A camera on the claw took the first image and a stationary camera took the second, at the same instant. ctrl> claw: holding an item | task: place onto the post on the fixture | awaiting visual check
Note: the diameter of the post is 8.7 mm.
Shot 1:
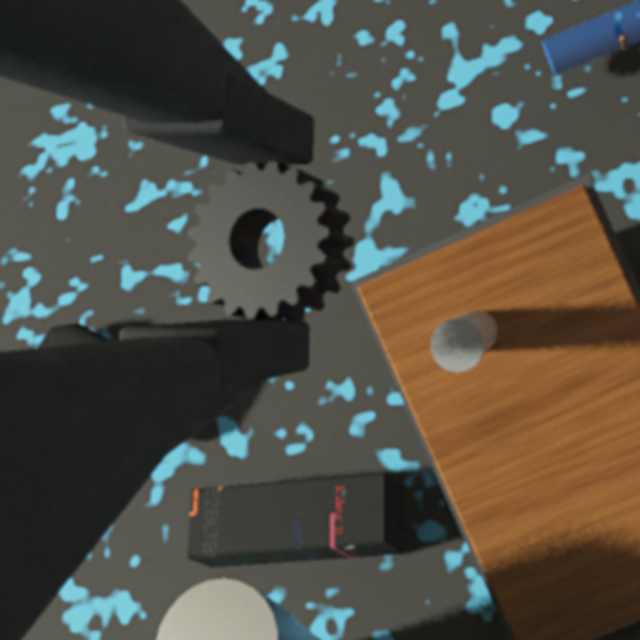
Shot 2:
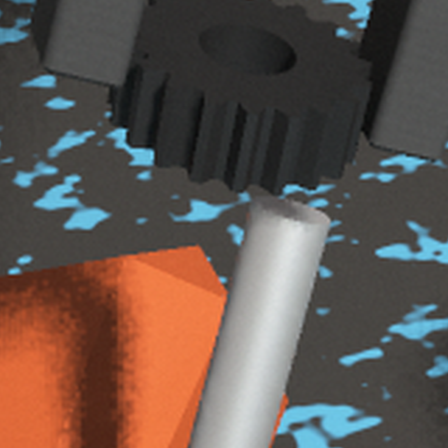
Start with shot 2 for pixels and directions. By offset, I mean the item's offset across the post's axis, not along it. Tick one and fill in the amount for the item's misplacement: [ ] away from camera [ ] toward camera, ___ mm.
Toward camera, 29 mm
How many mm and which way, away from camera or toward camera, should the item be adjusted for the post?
29 mm away from the camera.
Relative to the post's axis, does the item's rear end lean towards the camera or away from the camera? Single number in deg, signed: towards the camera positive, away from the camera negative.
18
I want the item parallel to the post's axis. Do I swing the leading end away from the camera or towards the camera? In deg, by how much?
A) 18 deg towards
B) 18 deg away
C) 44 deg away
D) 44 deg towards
A
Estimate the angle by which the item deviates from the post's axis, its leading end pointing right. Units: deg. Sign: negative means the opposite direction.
2
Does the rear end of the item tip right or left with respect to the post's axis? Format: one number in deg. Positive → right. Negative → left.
-2
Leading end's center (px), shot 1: (284, 247)
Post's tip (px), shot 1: (457, 345)
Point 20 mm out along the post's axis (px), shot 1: (446, 352)
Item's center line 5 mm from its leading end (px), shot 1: (267, 242)
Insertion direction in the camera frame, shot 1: [0.09, -0.03, 1.00]
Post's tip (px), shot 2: (291, 210)
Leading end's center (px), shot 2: (232, 126)
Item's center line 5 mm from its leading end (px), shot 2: (241, 80)
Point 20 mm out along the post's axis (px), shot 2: (339, 30)
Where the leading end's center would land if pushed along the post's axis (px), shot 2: (199, 255)
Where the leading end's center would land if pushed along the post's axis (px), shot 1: (302, 250)
